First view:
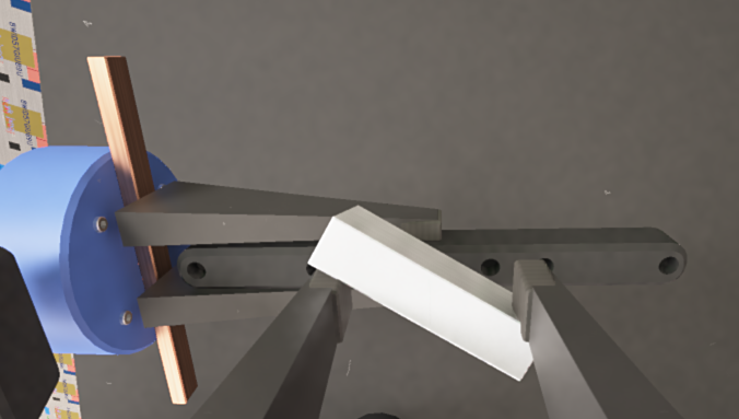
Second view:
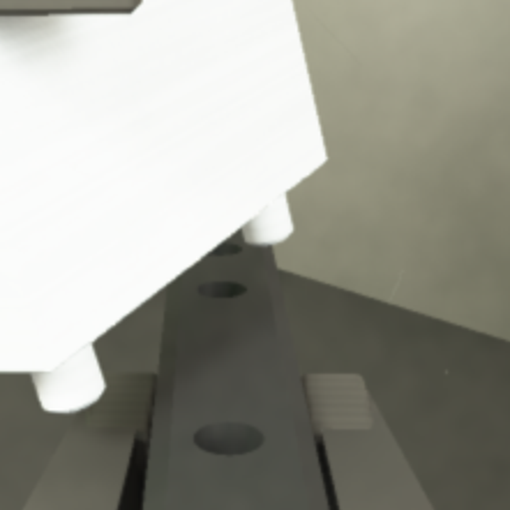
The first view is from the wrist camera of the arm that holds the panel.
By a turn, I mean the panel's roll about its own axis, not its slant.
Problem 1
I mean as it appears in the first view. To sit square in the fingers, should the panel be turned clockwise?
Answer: No
